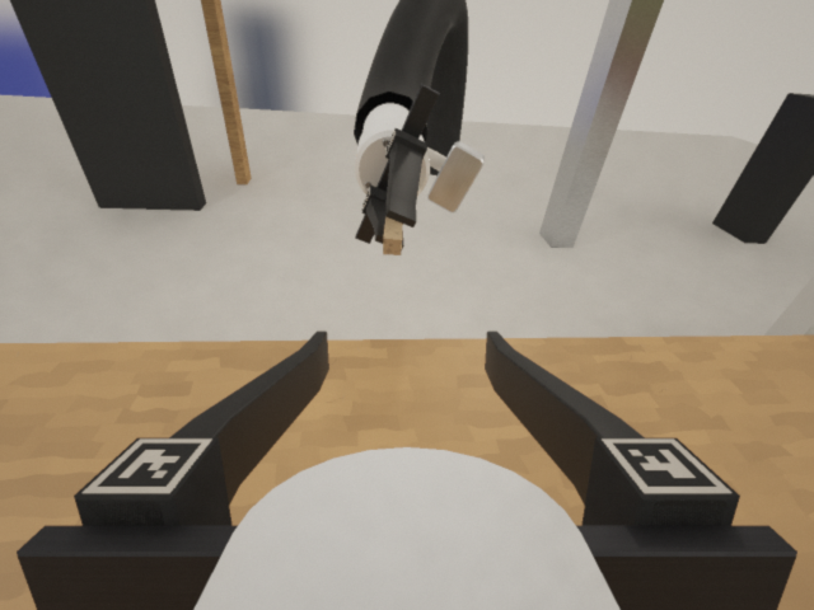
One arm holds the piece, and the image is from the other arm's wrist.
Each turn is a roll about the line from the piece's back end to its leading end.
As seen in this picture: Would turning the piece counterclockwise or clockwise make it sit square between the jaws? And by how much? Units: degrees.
21.4 degrees clockwise
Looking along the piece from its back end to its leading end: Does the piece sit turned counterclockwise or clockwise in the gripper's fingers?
Clockwise
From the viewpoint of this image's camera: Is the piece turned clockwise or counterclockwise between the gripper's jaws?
Counterclockwise
